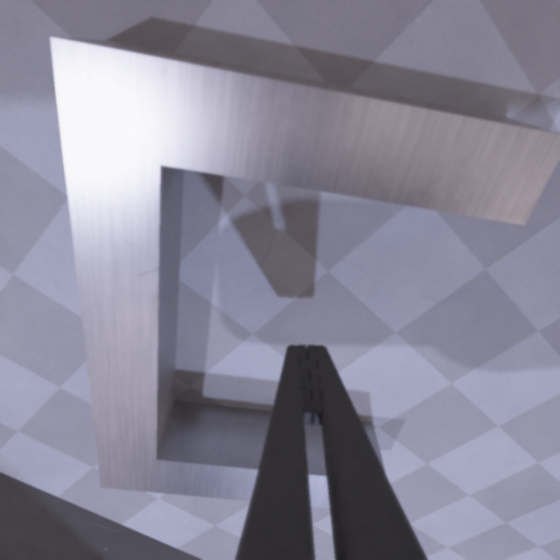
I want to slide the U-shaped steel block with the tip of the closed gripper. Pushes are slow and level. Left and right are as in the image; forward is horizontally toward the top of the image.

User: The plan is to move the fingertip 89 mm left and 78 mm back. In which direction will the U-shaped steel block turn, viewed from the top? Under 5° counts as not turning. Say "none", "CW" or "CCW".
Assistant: CW
